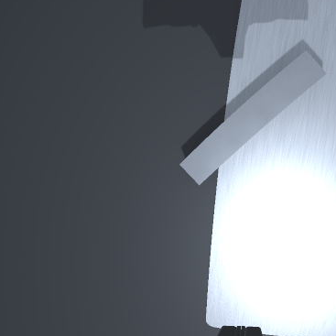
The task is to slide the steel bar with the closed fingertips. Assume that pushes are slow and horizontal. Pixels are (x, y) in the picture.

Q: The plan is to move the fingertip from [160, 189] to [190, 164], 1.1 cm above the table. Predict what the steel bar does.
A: It slides along with almost no turn.
